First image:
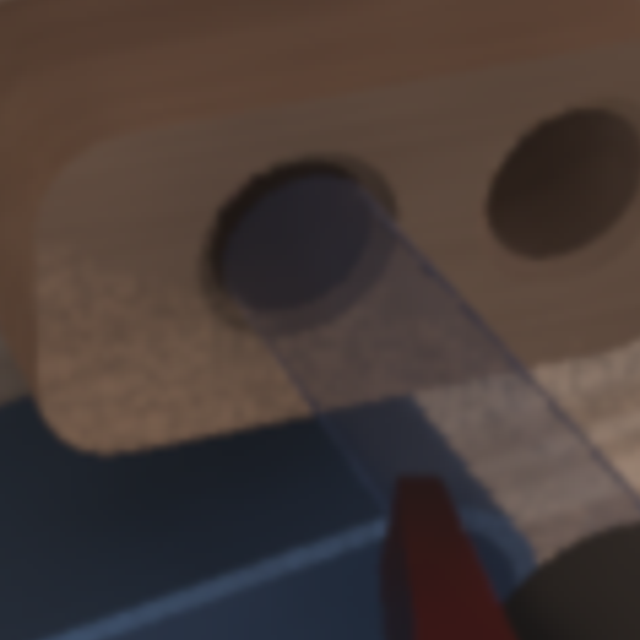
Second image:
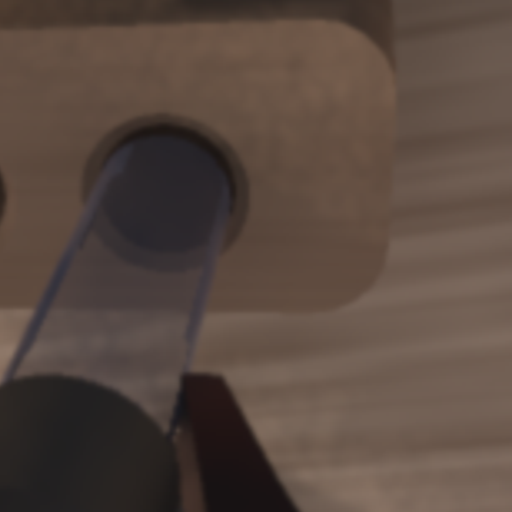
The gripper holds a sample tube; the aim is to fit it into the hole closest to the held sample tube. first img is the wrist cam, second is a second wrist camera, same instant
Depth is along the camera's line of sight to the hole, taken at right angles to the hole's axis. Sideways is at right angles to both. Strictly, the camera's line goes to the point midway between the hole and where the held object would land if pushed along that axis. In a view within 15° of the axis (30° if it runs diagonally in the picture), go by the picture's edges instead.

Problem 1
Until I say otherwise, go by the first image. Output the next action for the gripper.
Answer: It's lined up and straight, so push it straight in.
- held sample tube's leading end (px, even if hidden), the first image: [299, 246]
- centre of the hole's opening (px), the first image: [298, 247]
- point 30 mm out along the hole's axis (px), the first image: [438, 421]
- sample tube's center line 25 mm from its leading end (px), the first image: [414, 388]
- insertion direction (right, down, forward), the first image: [-0.21, -0.57, 0.80]
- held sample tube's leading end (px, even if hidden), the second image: [163, 197]
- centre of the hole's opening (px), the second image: [164, 196]
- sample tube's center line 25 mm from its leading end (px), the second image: [129, 294]
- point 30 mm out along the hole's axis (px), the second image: [121, 315]
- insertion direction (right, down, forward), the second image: [0.21, -0.54, 0.82]
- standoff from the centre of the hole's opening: 0.2 mm
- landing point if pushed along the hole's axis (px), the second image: [164, 197]
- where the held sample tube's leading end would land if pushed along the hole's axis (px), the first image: [299, 245]
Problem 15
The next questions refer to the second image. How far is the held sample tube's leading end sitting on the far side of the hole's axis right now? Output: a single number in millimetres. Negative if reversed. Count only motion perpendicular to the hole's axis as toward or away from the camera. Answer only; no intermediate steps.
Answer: 0.2
